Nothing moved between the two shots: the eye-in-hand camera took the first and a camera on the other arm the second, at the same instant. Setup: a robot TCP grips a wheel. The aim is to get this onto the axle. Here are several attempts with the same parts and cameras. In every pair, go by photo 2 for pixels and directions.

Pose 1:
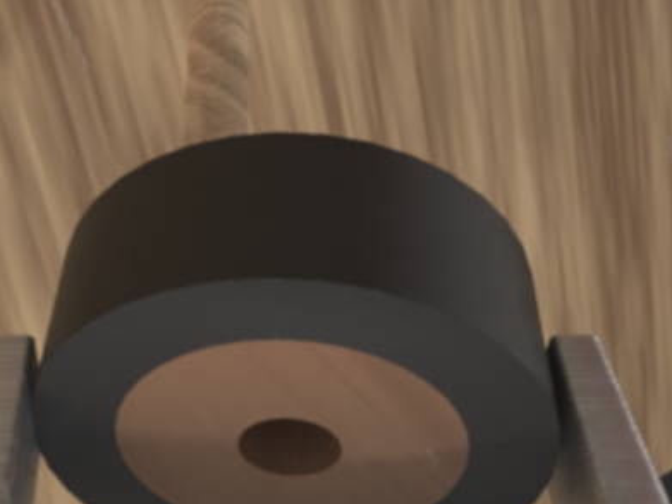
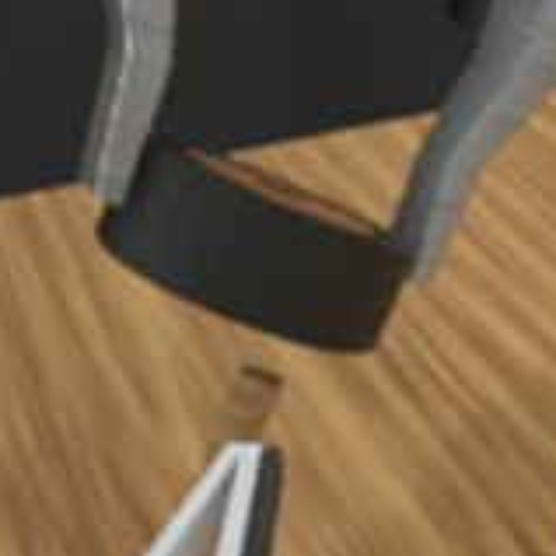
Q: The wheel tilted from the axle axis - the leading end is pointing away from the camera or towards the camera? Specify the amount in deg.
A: Towards, 1.6 degrees
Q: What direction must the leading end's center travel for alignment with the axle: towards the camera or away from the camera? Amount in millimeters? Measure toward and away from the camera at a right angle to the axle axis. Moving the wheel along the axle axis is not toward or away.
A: Away, 2 mm
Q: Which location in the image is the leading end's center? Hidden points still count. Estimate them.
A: (237, 290)
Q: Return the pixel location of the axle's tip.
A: (261, 374)
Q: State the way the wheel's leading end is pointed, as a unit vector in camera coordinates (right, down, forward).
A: [-0.41, 0.91, 0.03]

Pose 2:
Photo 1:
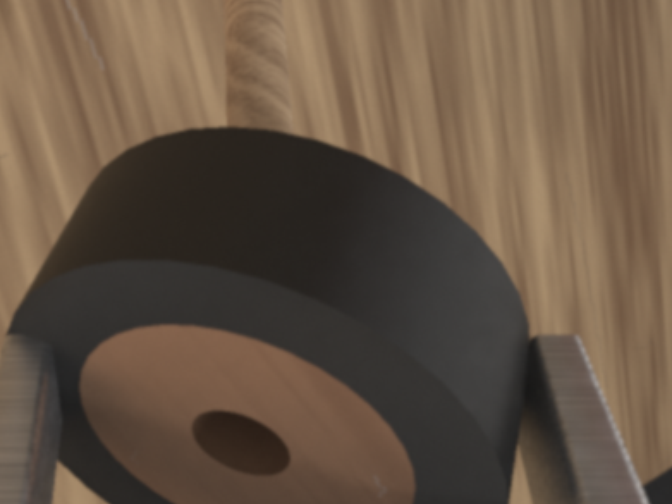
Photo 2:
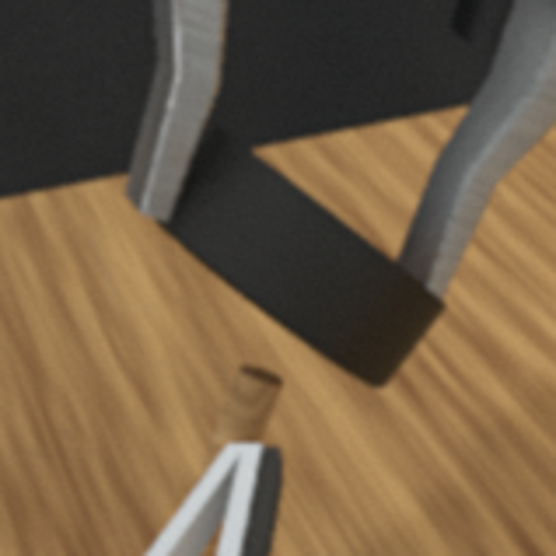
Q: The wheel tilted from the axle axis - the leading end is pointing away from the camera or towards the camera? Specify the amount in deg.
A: Towards, 7.9 degrees
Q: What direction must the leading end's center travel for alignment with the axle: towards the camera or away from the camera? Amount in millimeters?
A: Towards, 2 mm
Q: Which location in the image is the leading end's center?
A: (266, 300)
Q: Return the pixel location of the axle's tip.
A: (261, 374)
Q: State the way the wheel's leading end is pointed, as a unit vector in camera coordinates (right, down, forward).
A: [-0.61, 0.79, -0.10]

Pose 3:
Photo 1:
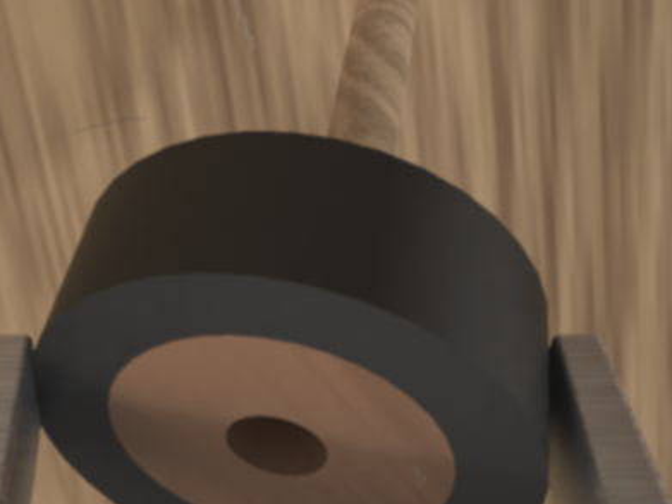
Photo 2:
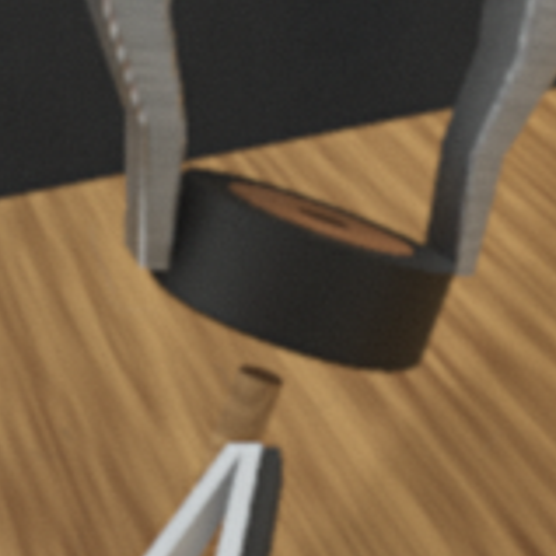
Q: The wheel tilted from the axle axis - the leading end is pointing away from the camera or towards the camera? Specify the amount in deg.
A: Away, 0.1 degrees
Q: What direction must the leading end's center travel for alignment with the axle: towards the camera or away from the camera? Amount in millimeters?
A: Towards, 6 mm
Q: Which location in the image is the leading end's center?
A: (286, 314)
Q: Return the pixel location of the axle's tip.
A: (261, 374)
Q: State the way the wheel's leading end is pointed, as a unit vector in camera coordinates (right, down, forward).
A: [-0.35, 0.93, 0.07]

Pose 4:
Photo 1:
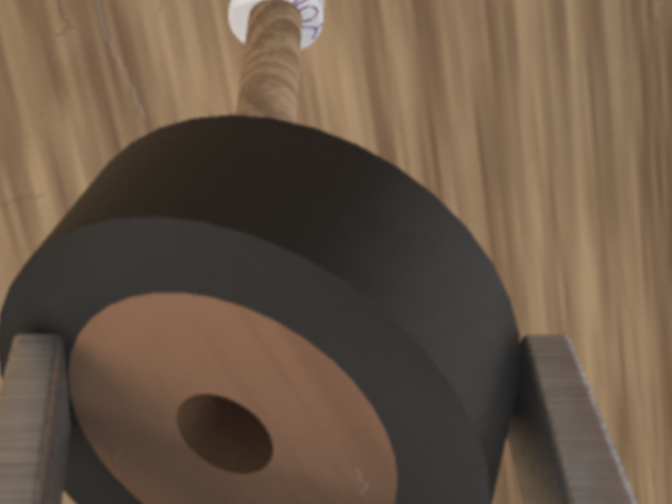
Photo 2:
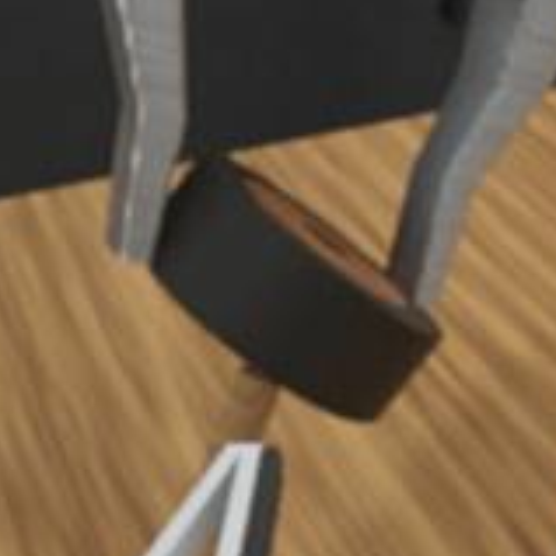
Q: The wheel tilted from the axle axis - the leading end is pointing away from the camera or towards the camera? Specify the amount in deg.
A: Towards, 0.8 degrees
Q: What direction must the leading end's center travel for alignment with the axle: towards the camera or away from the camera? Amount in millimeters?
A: Away, 3 mm
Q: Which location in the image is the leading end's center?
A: (258, 327)
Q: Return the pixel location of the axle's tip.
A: (261, 374)
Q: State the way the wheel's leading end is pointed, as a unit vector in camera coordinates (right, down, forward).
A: [-0.62, 0.78, 0.02]
